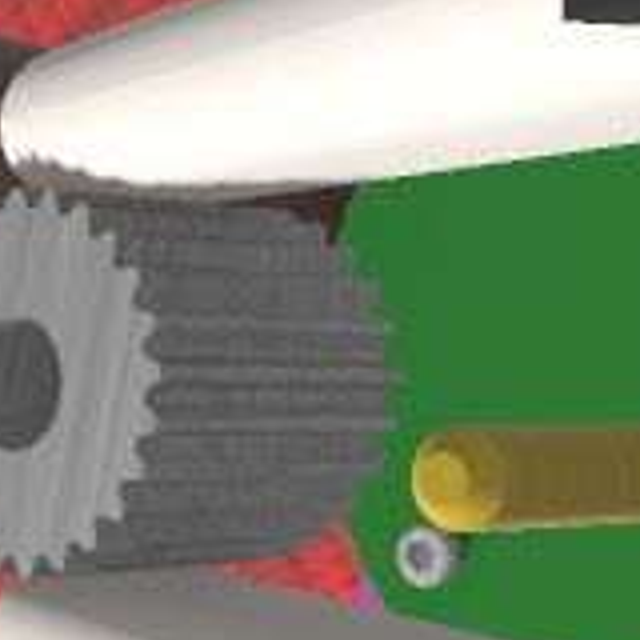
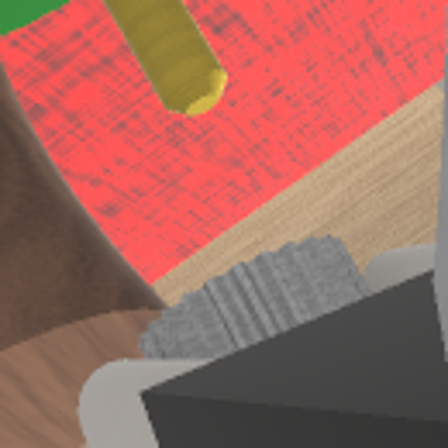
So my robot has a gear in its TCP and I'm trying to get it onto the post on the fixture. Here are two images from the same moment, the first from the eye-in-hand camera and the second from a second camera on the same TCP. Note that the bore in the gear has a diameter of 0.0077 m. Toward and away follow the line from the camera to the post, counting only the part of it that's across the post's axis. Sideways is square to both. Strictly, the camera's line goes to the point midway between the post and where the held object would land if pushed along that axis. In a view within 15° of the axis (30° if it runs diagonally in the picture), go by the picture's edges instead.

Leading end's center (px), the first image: (247, 385)
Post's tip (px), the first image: (442, 479)
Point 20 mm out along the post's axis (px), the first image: (245, 486)
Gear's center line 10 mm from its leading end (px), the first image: (134, 384)
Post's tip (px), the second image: (203, 104)
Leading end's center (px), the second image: (241, 295)
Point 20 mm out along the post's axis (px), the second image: (297, 273)
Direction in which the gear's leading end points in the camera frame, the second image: [-0.41, -0.89, 0.21]
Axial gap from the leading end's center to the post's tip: 20 mm
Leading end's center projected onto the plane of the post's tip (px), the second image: (149, 123)
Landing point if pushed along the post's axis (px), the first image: (444, 388)
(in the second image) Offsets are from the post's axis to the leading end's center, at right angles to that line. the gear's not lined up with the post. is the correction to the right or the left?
to the right
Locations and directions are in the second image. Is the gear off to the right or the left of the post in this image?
The left
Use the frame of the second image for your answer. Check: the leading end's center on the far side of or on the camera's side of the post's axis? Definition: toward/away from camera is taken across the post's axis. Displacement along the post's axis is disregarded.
Camera's side
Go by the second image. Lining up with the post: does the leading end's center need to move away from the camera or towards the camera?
Away
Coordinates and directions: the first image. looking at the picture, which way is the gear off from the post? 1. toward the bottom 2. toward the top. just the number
2
